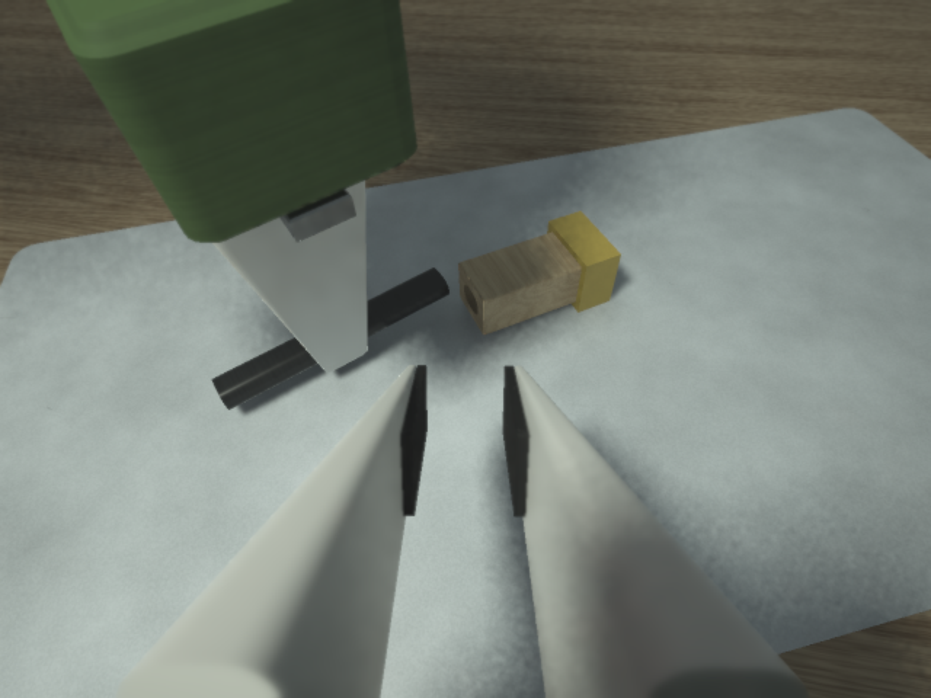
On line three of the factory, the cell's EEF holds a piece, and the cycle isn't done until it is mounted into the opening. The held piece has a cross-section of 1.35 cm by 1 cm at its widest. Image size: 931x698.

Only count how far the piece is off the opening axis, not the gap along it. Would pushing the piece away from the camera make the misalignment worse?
Yes
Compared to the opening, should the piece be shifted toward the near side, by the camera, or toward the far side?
Toward the near side, 7.4 mm.
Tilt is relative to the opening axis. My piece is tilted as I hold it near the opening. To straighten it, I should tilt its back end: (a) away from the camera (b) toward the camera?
a
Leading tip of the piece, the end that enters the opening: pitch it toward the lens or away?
Toward the lens
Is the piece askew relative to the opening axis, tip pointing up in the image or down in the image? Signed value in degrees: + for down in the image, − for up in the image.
-8
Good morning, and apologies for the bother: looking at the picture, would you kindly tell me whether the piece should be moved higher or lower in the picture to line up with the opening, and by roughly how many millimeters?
Lower, by 10.8 mm
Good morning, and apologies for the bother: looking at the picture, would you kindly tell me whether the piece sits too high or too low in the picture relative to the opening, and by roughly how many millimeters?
Too high, by 10.8 mm
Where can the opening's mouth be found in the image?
(470, 299)
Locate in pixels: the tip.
(440, 281)
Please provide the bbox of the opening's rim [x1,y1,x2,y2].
[463, 283, 478, 314]
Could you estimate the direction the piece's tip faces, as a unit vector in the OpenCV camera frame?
[0.83, -0.47, 0.29]
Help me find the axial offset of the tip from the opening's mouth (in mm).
7.6 mm
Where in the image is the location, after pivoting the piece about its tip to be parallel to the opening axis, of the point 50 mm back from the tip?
(321, 321)
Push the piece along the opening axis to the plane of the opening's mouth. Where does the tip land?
(457, 275)
